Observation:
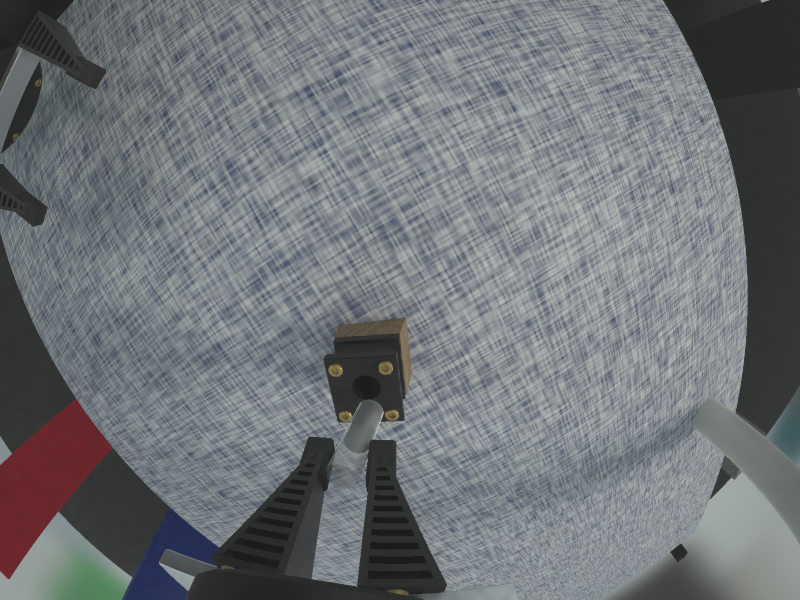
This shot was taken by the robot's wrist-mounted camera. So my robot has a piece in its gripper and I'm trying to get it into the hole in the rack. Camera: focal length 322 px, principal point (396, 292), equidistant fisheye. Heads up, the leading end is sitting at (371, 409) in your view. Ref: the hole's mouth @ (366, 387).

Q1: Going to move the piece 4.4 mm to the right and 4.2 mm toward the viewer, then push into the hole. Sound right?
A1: No. That move goes the wrong way. Swing the piece's tail end 6° to the right, pivoting on its leading end. Shift the piece 4.4 mm to the left and 4.2 mm toward the viewer. Then slide it straight in.
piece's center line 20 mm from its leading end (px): (359, 435)
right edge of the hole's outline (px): (380, 391)
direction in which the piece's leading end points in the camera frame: [0.16, -0.21, 0.97]
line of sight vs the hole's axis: 33°
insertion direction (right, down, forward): [0.06, -0.26, 0.96]
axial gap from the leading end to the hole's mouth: 10.7 mm
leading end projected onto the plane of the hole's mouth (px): (373, 396)
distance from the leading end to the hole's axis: 6.1 mm
